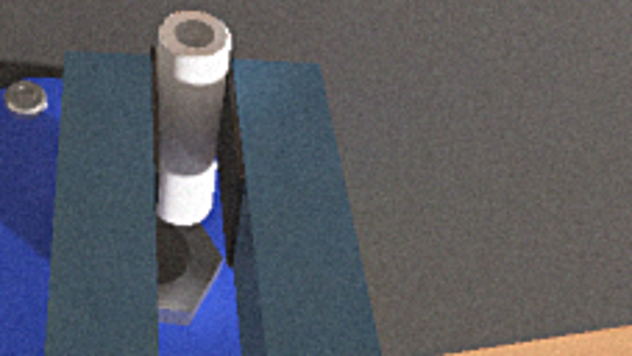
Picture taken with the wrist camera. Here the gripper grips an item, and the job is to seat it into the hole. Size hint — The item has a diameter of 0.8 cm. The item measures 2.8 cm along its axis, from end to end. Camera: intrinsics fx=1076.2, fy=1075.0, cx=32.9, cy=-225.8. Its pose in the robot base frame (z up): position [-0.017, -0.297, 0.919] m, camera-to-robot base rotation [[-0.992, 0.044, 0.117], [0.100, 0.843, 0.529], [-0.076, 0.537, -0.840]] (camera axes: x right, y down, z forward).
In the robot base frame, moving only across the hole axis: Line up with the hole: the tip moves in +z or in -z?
+z

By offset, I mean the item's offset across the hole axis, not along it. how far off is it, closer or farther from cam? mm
farther, 2 mm

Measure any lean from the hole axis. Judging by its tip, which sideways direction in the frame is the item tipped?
Right

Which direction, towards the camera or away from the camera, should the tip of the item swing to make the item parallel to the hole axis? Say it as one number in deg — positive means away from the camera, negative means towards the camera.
1

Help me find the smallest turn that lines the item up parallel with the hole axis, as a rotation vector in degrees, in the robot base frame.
[-3, 0, -5]

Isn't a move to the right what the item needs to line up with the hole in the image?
No

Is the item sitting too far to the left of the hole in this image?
No

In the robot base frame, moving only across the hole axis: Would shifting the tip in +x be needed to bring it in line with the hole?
yes

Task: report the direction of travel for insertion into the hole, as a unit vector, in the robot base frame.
[0.18, 0.98, 0.00]

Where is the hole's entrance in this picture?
(154, 250)

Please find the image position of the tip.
(179, 197)

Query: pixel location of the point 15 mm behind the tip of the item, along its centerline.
(186, 113)

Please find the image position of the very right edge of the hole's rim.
(189, 261)

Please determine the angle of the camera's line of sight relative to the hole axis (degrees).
35

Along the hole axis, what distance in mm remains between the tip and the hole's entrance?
9 mm

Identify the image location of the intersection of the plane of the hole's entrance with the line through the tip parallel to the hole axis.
(168, 240)
